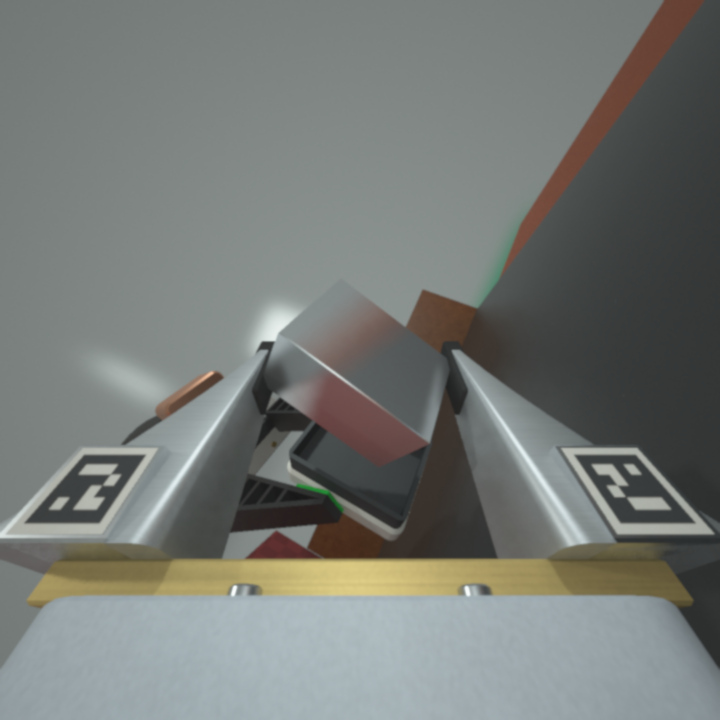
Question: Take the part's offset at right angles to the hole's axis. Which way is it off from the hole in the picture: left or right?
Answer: Left
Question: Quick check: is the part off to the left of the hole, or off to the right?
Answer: It's off to the left.
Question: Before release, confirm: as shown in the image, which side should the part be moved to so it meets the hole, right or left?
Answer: Right
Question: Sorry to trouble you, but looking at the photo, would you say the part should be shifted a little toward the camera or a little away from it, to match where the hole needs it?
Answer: toward
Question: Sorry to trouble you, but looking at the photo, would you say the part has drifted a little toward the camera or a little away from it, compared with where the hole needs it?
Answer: away
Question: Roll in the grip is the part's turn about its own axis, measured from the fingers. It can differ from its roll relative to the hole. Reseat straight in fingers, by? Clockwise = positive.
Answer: -27°
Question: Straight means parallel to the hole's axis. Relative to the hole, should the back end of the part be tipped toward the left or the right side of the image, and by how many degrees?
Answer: Toward the left side, 21 degrees
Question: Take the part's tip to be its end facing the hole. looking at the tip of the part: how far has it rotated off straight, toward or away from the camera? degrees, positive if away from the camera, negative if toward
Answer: +9°
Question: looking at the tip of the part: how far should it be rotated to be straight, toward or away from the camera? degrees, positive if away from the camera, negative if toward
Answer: -9°
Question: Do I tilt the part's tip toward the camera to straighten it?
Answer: Yes.
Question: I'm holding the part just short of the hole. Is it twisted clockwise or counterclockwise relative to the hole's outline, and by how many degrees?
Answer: Counterclockwise, 3 degrees.
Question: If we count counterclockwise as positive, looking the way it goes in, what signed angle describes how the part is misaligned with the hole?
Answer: 3°
